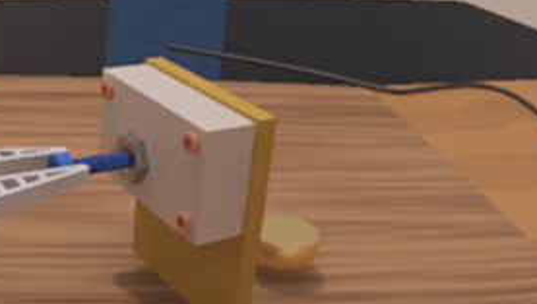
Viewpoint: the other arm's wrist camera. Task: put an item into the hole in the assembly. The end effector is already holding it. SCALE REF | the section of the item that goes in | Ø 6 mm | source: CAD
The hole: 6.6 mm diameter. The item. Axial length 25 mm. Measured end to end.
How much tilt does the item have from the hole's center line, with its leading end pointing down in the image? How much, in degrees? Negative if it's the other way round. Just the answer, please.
0.0
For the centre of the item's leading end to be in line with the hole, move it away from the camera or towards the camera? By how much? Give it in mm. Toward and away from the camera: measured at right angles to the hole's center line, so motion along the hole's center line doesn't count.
0 mm
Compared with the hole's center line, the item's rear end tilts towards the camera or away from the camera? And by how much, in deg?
0.0 degrees
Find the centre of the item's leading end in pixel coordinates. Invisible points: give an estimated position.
(125, 159)
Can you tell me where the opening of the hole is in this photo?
(125, 159)
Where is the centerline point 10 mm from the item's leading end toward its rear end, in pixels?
(97, 164)
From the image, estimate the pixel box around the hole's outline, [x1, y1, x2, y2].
[120, 149, 130, 169]
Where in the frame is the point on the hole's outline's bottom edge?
(127, 169)
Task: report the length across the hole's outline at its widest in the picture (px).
21
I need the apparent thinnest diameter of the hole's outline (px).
10
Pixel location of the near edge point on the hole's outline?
(130, 158)
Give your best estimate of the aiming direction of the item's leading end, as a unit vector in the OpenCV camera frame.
[0.84, -0.15, 0.52]
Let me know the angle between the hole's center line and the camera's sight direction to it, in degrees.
62.0
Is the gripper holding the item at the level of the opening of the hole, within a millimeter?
yes
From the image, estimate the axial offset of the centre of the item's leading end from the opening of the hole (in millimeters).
0
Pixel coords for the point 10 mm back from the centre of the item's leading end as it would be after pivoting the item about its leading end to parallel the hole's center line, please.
(97, 164)
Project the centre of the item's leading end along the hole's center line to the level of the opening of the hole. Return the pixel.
(125, 159)
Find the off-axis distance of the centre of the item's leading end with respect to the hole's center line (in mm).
0
